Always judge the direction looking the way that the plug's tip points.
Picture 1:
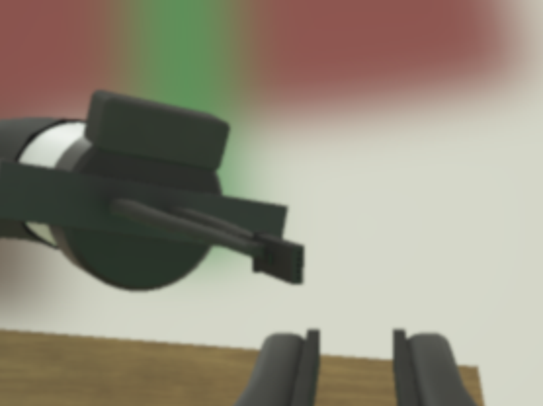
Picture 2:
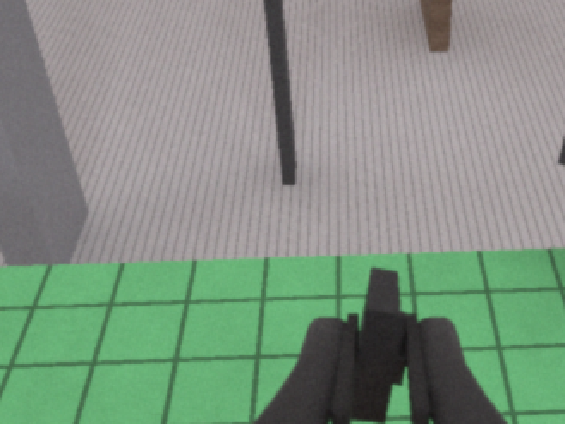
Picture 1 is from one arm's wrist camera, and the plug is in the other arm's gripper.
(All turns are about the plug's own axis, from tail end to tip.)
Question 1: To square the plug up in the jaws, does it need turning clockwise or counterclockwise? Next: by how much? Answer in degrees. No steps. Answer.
10° counterclockwise
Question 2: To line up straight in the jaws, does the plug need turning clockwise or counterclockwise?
counterclockwise
